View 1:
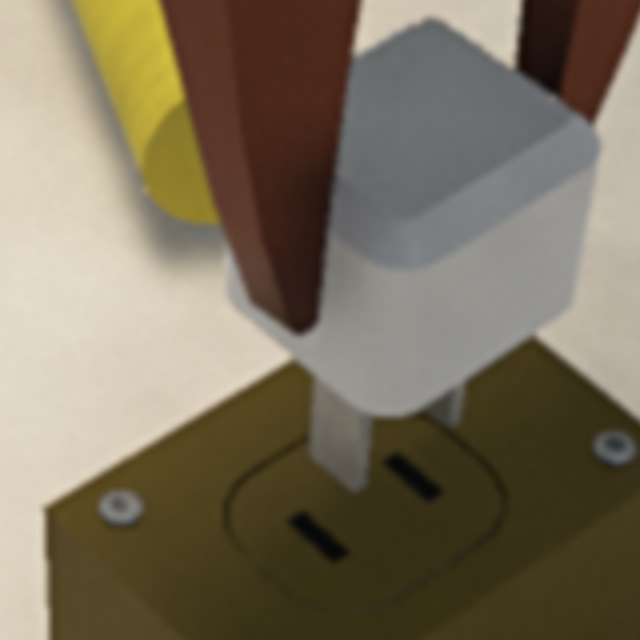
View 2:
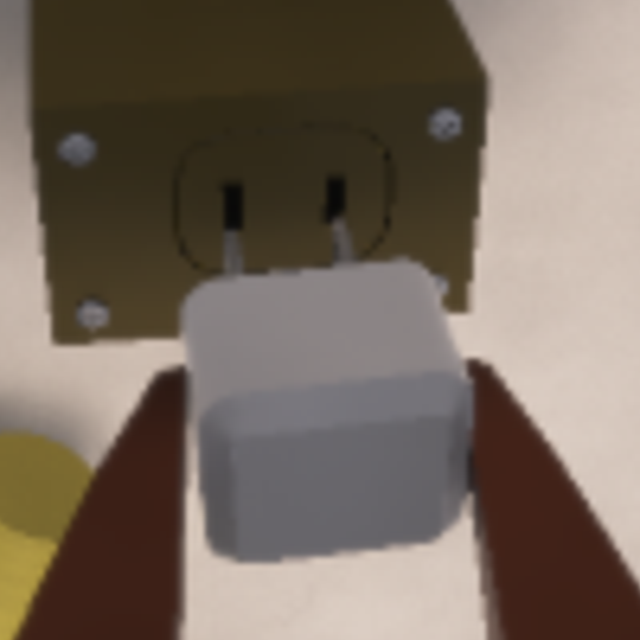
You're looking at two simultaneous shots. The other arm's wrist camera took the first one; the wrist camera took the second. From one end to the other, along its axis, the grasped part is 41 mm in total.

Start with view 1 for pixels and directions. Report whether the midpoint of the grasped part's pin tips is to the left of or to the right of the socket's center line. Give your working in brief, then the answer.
Leading end at (384, 441), socket at (365, 506)
Gap along the axis ≈ 9.2 mm
Pushed straight in, it lands at (378, 503)
Its miss has a component of 11.8 px right
Scale that way ≈ 10.02 px/mm
Offset = 11.8 / 10.02 = 1.2 mm
=> right
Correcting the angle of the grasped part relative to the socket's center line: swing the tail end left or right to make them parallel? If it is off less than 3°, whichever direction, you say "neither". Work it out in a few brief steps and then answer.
Leading end at (384, 441)
30 mm back along its center line: (408, 210)
If it were straight, that would be at (408, 210)
The difference has a component of 0.0 px left
At about 11.29 px/mm, that's 0.0 / 11.29 = 0.0 mm
Its tail end leans asin(0.0 / 30) = 0° that way
=> neither
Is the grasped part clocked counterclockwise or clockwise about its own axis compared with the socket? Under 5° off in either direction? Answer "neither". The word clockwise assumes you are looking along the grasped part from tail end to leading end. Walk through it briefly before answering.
Across its leading end, its midline runs from (362, 422) to (407, 459)
Matched to the socket, that would run from (363, 422) to (406, 459)
So it's rolled about 2° counterclockwise
=> neither
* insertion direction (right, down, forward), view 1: [-0.04, 0.61, 0.79]
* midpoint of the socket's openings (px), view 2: (283, 203)
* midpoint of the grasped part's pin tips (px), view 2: (284, 245)
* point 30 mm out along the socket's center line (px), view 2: (322, 361)
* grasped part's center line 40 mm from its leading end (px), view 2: (340, 486)
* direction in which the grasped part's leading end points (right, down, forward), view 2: [-0.12, -0.53, 0.84]
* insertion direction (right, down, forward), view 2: [-0.12, -0.53, 0.84]
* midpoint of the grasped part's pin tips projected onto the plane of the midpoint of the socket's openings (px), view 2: (273, 201)
